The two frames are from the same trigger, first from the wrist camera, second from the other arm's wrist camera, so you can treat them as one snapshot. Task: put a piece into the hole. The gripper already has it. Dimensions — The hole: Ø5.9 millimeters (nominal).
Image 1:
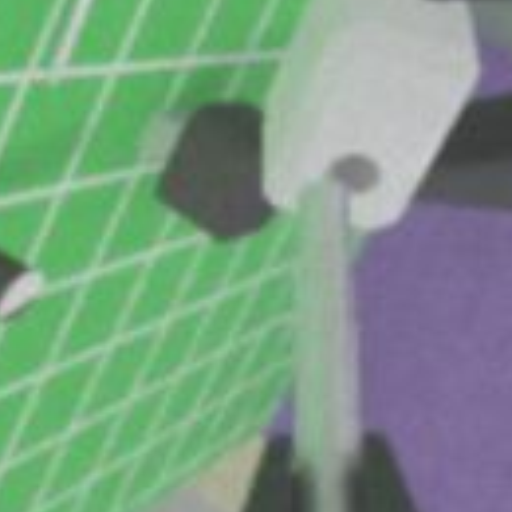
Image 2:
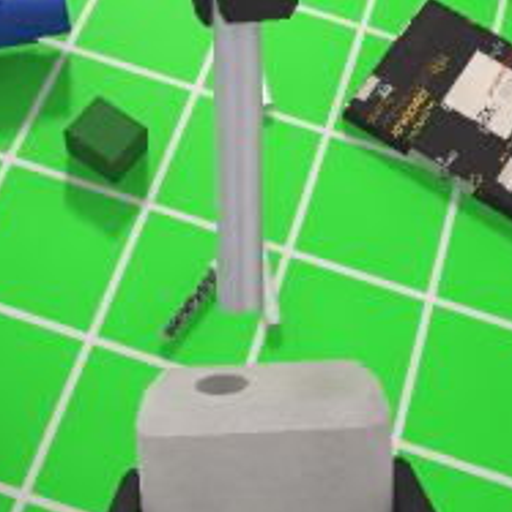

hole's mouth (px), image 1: (353, 174)
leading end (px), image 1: (323, 198)
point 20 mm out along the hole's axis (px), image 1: (361, 323)
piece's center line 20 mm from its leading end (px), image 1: (326, 355)
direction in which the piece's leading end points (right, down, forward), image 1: [-0.03, -0.59, 0.81]
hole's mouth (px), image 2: (221, 384)
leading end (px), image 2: (240, 306)
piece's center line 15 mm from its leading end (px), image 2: (239, 173)
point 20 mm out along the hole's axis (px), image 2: (211, 203)
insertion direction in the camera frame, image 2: [0.05, 0.98, 0.19]
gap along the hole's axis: 7 mm
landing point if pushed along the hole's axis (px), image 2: (243, 368)
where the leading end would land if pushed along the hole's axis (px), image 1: (322, 148)
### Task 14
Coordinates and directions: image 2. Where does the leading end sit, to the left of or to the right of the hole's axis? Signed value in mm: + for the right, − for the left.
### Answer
+3
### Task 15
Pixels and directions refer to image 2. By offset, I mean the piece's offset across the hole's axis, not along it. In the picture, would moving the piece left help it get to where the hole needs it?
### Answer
Yes
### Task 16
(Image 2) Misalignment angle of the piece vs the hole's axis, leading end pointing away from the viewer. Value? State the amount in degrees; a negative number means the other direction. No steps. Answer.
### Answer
-1
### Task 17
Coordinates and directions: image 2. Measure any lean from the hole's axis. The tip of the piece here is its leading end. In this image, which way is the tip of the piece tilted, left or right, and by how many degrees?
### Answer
Left, 2 degrees
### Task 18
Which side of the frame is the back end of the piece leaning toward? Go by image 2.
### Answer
Right
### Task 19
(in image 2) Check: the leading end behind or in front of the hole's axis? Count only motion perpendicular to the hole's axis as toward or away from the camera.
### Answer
behind
